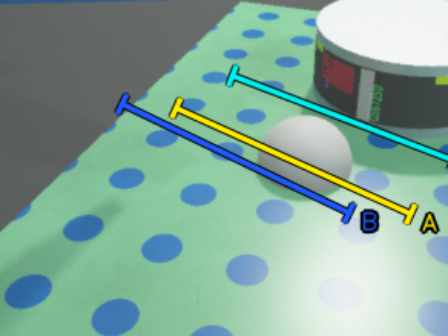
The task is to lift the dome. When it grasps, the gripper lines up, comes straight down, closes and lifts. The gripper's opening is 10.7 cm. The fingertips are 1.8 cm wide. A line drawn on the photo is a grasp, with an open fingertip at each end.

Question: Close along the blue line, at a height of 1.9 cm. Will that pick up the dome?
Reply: No
